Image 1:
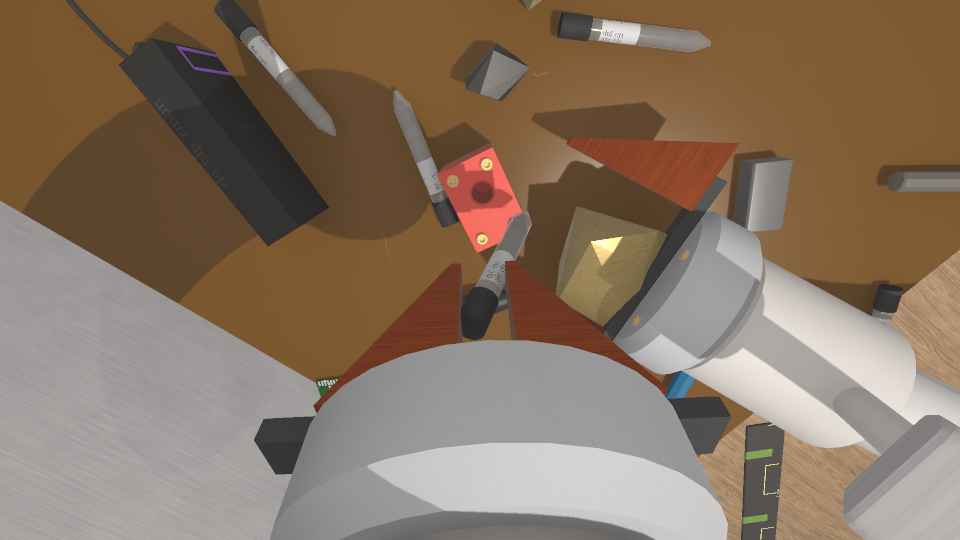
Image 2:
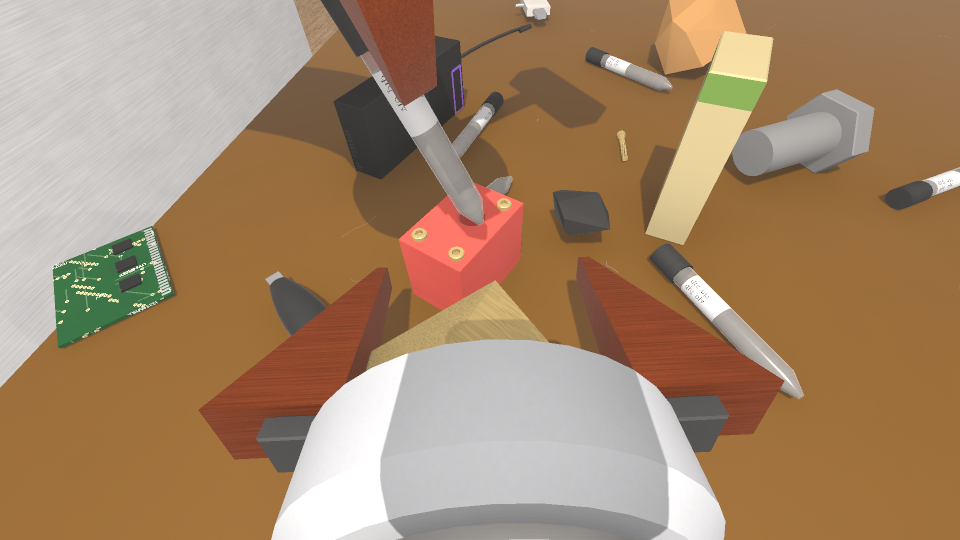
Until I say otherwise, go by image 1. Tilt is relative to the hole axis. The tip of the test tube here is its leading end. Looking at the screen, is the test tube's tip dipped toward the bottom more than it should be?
No
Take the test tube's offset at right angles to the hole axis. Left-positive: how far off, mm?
-19.0 mm
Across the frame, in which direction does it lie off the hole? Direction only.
right
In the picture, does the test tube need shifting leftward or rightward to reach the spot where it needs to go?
It needs shifting leftward.
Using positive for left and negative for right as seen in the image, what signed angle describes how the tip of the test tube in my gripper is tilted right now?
-19°
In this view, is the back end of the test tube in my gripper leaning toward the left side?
Yes
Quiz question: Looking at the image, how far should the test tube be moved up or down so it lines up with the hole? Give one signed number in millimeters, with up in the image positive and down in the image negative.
+6.0 mm
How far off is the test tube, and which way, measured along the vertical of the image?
6.0 mm toward the bottom
